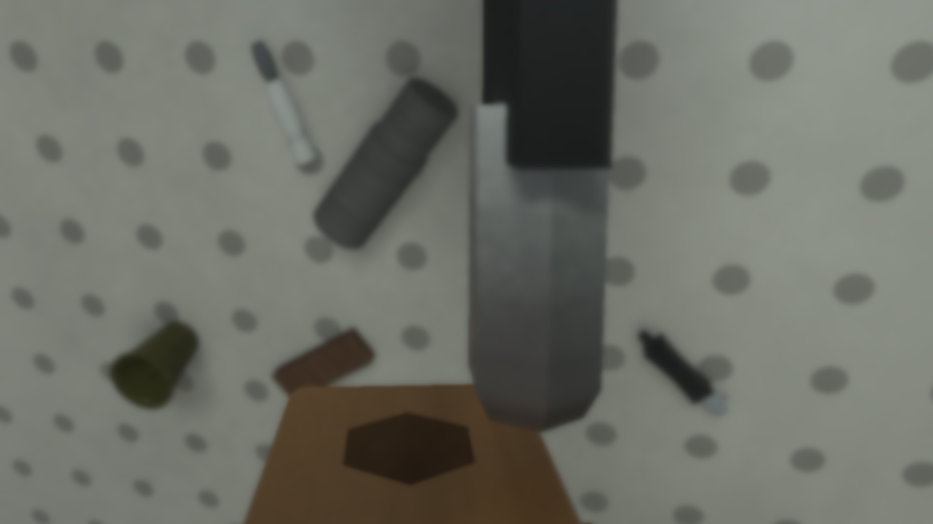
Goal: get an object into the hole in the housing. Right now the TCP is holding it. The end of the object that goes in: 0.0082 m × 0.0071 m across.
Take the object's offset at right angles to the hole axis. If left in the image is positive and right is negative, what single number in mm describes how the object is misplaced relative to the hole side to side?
-7 mm
